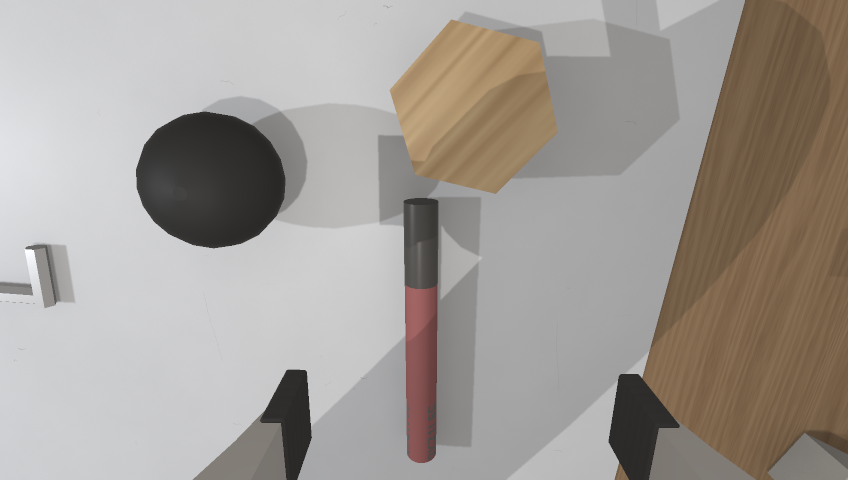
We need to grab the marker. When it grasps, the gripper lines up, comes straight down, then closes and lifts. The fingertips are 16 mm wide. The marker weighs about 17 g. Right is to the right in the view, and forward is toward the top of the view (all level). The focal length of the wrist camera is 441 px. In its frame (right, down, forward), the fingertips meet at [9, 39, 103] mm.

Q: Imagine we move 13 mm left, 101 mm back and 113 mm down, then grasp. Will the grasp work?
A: Yes.

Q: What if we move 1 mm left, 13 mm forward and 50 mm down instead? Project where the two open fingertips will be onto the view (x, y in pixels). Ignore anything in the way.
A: [342, 275] and [554, 278]

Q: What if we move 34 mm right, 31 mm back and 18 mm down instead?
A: [449, 455] and [692, 458]

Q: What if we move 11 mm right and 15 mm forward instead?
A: [354, 347] and [670, 351]

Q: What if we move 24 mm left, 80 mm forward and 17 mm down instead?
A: [193, 46] and [514, 50]

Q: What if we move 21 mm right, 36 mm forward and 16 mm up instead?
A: [393, 291] and [794, 296]

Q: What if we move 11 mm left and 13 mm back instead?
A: [269, 451] and [561, 455]
